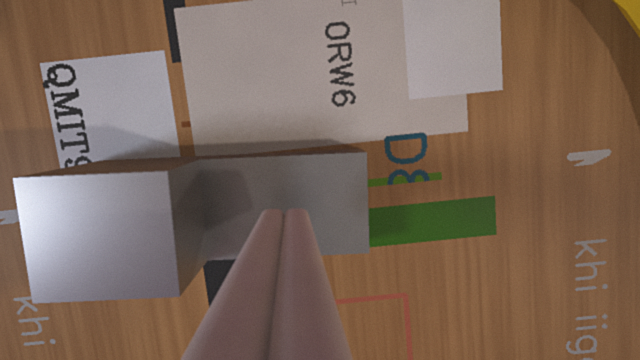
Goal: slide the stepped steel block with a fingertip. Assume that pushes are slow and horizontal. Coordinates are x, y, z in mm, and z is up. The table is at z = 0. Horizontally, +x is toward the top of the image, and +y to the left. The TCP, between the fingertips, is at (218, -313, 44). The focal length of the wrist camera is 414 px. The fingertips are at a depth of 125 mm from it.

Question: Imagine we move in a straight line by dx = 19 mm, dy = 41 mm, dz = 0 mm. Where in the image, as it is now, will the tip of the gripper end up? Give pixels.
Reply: (145, 165)

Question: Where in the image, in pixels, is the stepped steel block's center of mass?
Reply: (187, 213)

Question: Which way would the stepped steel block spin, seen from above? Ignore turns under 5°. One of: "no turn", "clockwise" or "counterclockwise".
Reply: counterclockwise
